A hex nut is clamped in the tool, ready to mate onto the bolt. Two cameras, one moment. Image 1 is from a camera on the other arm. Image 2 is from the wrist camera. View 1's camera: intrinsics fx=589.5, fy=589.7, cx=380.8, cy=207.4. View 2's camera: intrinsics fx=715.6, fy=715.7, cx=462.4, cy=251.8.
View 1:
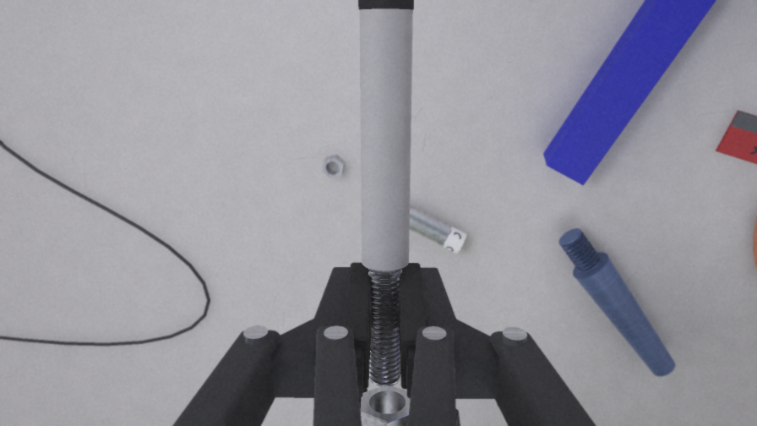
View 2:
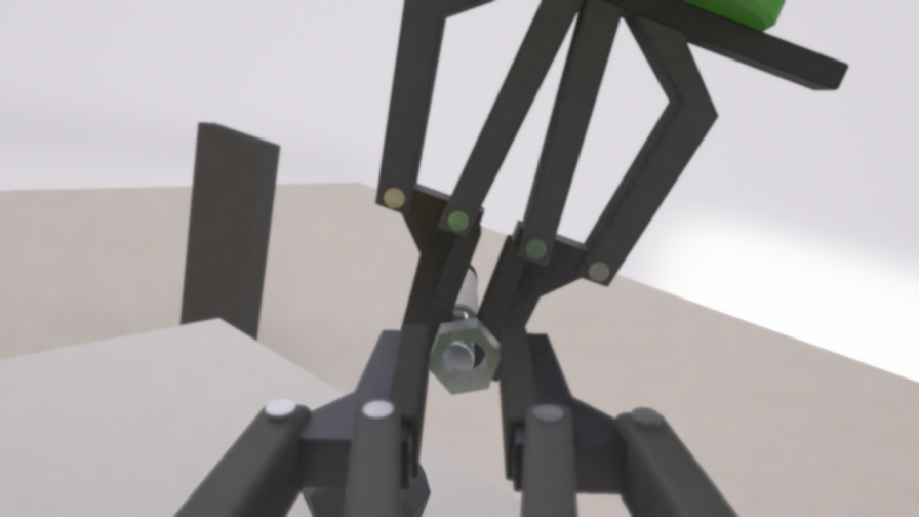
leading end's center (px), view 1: (387, 401)
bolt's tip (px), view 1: (384, 378)
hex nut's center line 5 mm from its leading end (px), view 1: (387, 419)
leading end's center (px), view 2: (464, 350)
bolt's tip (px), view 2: (455, 360)
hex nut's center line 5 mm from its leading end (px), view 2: (464, 358)
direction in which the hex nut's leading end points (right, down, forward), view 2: [0.01, -0.19, 0.98]
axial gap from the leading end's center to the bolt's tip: 3.9 mm
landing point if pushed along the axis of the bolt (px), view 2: (464, 344)
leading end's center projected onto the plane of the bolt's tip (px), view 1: (387, 387)
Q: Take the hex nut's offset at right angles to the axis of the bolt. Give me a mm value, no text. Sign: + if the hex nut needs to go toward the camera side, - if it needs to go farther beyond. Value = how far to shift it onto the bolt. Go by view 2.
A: -3.6
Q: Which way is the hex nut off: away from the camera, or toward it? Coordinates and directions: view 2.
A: toward
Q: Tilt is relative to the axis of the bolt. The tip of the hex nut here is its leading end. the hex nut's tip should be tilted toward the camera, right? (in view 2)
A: no
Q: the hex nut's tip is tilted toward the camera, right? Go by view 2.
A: yes
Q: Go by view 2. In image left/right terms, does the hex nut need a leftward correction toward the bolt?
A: Yes
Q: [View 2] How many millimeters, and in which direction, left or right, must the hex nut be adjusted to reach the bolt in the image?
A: 1.8 mm, left
